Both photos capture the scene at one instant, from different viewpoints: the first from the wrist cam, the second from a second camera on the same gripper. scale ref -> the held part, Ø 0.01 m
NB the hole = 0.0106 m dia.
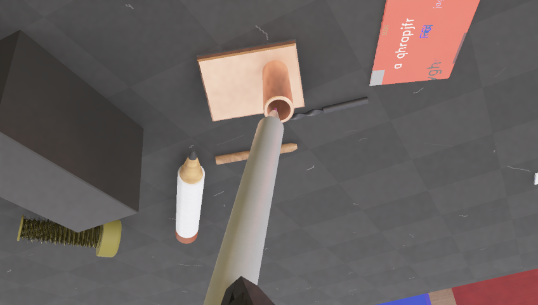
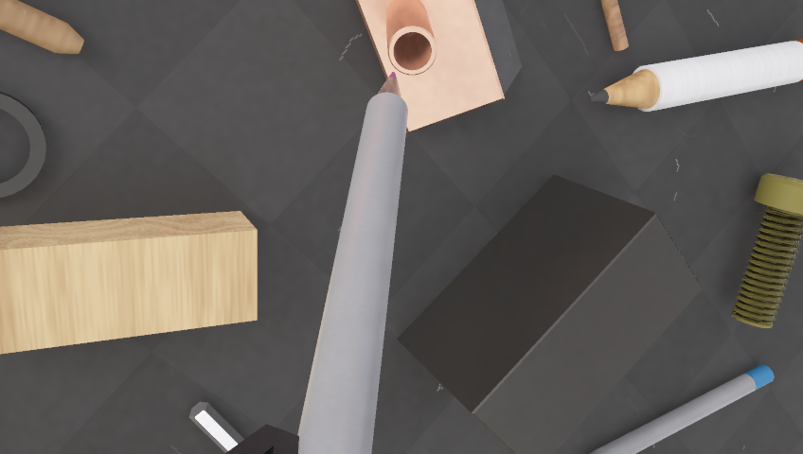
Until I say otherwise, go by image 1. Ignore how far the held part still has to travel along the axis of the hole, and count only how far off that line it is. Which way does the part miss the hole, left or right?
left

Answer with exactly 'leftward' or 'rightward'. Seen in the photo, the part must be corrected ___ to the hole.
rightward

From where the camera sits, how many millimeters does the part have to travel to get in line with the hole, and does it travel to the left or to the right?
1.4 mm, to the right

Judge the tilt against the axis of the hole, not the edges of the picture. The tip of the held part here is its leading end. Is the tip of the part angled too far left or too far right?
Too far right

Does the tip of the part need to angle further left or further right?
Further left

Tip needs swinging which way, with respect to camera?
Toward the camera.

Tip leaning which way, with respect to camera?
Away from the camera.

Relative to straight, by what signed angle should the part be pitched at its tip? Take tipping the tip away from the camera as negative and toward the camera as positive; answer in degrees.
+7.1°

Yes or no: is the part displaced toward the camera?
Yes

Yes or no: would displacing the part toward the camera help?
No

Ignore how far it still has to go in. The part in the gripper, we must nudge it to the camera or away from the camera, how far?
Away from the camera, 6.1 mm.
